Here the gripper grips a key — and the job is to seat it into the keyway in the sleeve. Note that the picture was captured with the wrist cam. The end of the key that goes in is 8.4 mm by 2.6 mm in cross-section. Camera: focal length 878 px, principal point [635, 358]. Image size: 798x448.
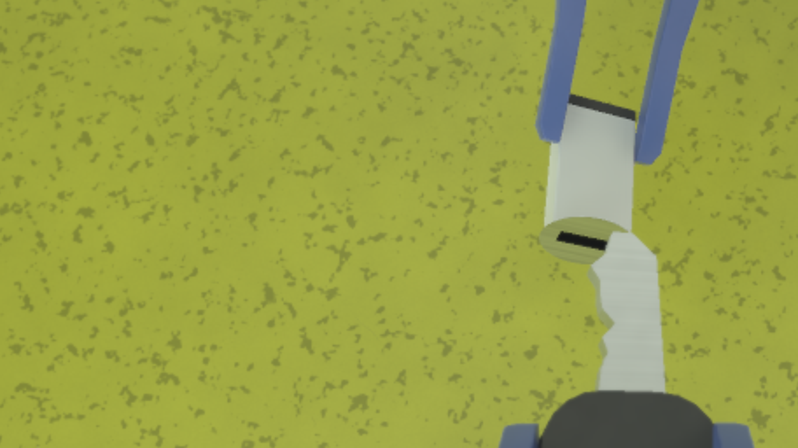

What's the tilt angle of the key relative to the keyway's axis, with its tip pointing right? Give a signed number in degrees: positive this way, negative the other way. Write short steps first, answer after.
Tip at [620, 237]
20 mm back along its center line: [627, 388]
If it were straight, that would be at [612, 386]
The difference has a component of 15.1 px right
At about 8.53 px/mm, that's 15.1 / 8.53 = 1.8 mm
Its rear end leans asin(1.8 / 20) = 5° that way, so its tip points left
Answer: -5
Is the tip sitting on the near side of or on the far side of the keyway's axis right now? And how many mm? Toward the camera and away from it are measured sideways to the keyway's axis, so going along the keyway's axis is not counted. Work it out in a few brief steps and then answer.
Tip at [620, 237], keyway at [586, 241]
Gap along the axis ≈ 11.4 mm
Pushed straight in, it lands at [623, 161]
Its miss has a component of 82.2 px to the near side
Scale that way ≈ 3.82 px/mm
Offset = 82.2 / 3.82 = 21.5 mm
Answer: near side, 21.5 mm
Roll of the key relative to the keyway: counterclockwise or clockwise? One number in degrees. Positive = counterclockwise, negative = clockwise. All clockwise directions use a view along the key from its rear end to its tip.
6
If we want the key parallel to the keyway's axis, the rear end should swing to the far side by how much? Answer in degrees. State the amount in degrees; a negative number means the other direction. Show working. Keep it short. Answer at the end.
If it were straight, the key would be seen about 60° from end-on
It's seen about 62° from end-on
Its rear end leans 62 - 60 = 2° to the far side, so its tip points to the near side
Answer: -2
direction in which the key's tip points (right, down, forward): [-0.05, -0.94, 0.34]
